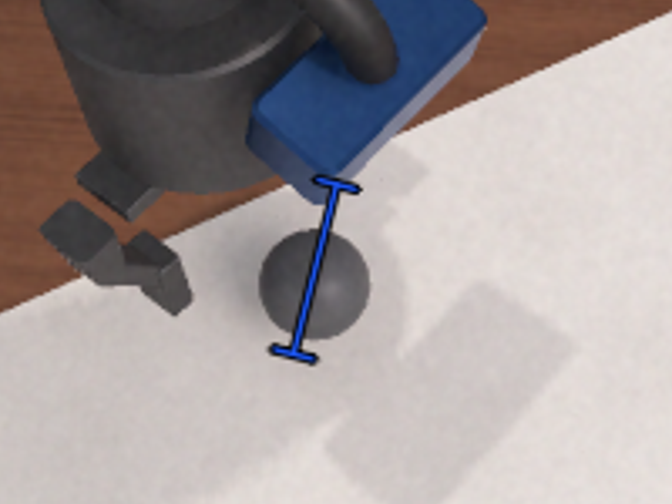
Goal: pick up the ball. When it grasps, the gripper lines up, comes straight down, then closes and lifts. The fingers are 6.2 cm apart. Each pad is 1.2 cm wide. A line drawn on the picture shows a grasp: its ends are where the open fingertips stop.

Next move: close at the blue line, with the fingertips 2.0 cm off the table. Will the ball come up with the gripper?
Yes
